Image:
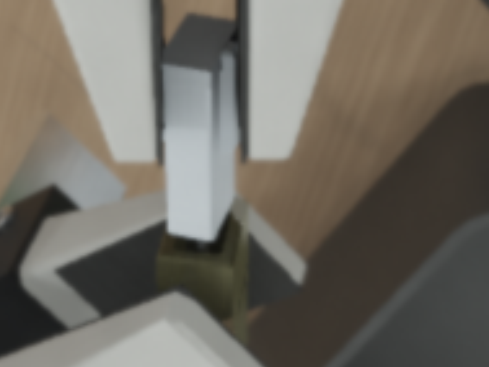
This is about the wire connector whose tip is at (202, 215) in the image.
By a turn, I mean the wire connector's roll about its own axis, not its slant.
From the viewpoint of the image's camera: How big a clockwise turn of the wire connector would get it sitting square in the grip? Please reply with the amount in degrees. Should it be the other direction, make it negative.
-19
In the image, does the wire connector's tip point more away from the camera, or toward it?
away
